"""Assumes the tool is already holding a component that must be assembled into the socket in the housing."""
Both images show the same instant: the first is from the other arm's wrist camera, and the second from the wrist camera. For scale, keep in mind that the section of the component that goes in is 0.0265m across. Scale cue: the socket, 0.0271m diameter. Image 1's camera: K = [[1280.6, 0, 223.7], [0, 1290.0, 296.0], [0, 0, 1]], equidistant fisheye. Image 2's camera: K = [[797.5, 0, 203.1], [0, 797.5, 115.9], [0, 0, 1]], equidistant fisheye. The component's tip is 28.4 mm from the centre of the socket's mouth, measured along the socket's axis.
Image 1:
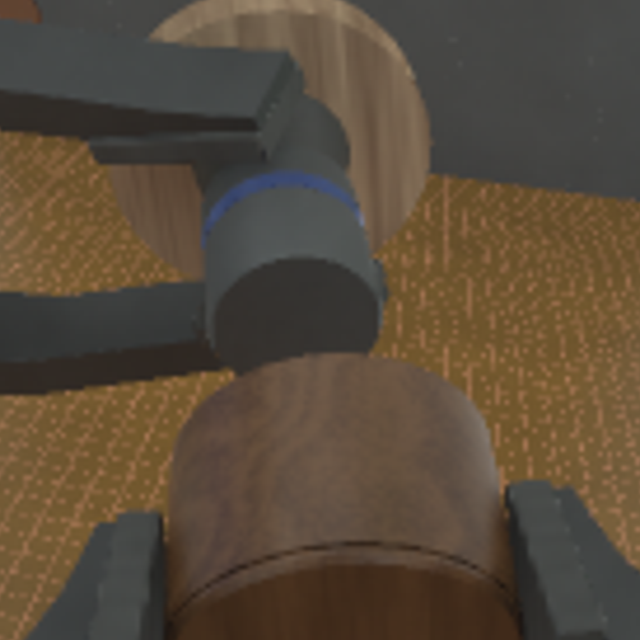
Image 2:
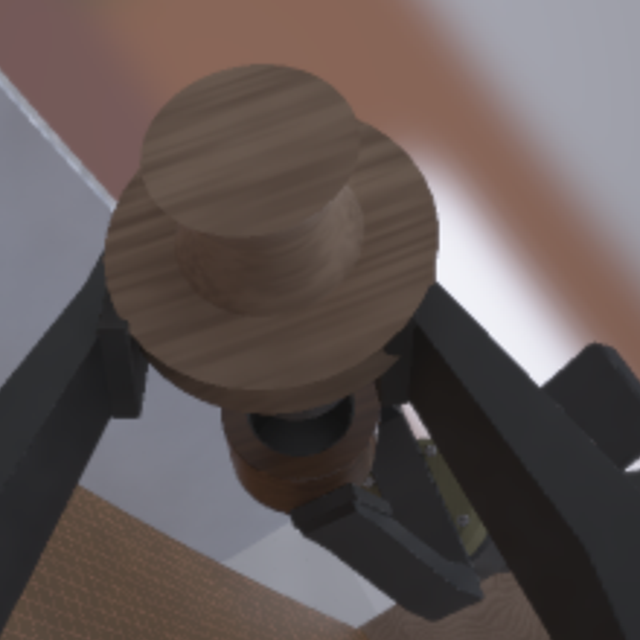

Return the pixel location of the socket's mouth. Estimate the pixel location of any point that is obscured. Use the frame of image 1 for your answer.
(331, 467)
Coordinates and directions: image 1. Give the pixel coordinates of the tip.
(296, 327)
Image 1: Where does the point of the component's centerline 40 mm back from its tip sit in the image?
(274, 184)
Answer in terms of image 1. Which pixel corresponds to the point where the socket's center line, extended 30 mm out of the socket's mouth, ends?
(319, 313)
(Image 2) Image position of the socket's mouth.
(300, 406)
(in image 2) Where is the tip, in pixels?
(298, 369)
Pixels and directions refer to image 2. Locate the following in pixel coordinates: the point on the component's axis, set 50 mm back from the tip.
(274, 258)
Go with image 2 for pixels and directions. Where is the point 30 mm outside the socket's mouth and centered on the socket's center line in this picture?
(297, 352)
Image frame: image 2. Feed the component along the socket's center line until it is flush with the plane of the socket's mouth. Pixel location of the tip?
(301, 419)
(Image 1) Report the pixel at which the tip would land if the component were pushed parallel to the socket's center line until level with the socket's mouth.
(305, 474)
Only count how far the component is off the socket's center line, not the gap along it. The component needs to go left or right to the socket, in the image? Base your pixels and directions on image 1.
Right
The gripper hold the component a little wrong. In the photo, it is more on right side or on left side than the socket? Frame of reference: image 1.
Left side
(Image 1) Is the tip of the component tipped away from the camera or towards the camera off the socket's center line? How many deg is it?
towards, 5°
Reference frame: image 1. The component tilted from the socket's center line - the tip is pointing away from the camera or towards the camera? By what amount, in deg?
towards, 5°
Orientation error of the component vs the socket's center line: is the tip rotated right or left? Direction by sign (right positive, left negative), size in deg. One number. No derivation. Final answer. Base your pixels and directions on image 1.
3
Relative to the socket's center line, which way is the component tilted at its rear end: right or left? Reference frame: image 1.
left
